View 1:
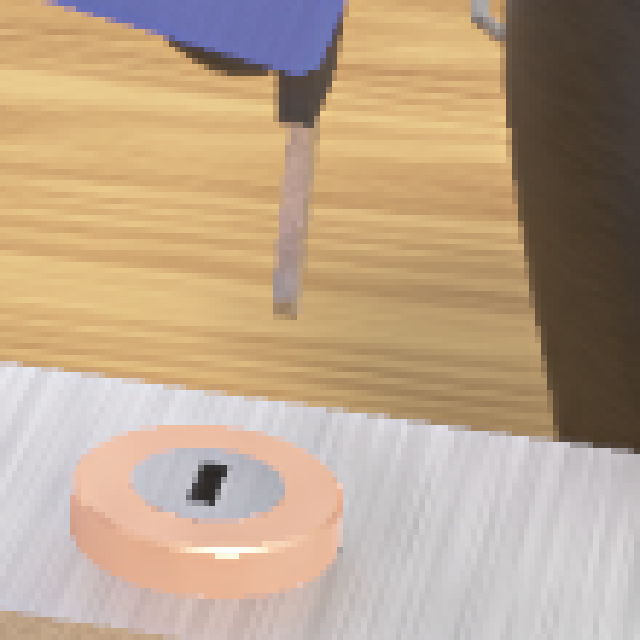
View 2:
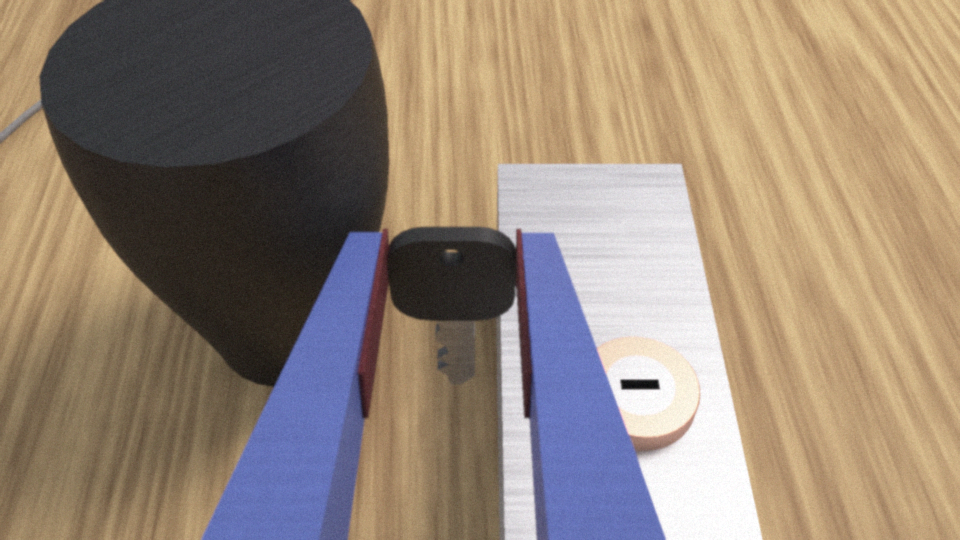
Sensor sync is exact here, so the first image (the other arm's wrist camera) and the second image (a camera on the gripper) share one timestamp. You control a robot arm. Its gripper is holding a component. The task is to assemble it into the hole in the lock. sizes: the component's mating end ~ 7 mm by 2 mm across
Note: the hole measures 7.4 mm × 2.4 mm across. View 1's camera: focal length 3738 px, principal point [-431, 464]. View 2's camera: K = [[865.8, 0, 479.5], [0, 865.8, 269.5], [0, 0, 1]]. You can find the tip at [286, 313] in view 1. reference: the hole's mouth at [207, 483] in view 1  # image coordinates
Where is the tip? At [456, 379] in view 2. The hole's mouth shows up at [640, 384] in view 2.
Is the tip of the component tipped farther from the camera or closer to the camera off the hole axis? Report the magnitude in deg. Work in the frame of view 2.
0 degrees
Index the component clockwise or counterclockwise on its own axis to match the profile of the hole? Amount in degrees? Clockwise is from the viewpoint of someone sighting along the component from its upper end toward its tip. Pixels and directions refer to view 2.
0 degrees
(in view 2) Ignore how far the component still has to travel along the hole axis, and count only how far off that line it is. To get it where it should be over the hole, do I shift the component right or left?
right
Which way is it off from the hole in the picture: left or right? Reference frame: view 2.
Left
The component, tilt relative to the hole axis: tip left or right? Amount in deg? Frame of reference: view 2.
0 degrees
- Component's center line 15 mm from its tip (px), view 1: [300, 163]
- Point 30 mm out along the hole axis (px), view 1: [235, 157]
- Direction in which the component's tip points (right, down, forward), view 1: [0.01, 0.88, 0.47]
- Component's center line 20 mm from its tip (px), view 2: [454, 316]
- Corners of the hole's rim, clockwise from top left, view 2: [619, 379], [658, 379], [660, 390], [621, 390]
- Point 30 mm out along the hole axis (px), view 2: [666, 285]
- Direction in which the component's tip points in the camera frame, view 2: [0.00, 0.64, 0.77]
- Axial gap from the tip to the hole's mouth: 0.2 mm
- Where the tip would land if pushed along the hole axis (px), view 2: [456, 380]
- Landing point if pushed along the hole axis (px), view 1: [286, 314]
